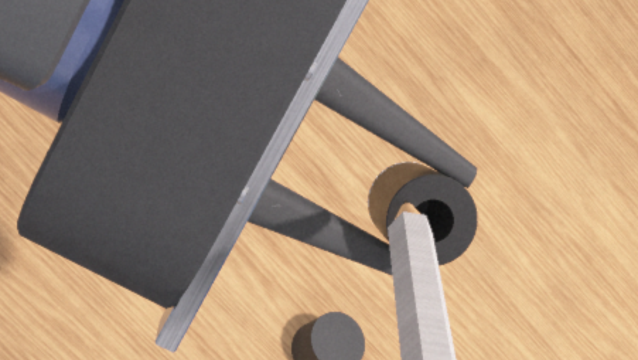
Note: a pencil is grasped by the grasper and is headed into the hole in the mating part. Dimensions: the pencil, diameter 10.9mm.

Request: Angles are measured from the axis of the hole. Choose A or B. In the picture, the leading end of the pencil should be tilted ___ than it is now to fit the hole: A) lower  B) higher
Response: A
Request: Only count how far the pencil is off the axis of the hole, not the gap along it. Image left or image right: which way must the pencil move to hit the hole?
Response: Image right
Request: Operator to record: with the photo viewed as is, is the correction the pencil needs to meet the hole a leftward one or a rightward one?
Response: Rightward
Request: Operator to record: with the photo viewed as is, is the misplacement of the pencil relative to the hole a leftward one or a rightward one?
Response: Leftward
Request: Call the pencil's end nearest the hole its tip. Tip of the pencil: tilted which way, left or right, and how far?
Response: 4.8° to the right
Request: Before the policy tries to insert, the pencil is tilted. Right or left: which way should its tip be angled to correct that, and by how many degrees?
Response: Left, 4.8 degrees
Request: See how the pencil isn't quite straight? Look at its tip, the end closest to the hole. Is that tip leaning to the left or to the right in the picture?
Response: Right
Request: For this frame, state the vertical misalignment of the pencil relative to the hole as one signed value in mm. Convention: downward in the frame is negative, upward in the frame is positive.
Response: +5.5 mm
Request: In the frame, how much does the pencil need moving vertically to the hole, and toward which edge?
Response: 5.5 mm, toward the bottom edge
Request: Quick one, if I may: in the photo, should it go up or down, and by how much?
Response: Down, 5.5 mm
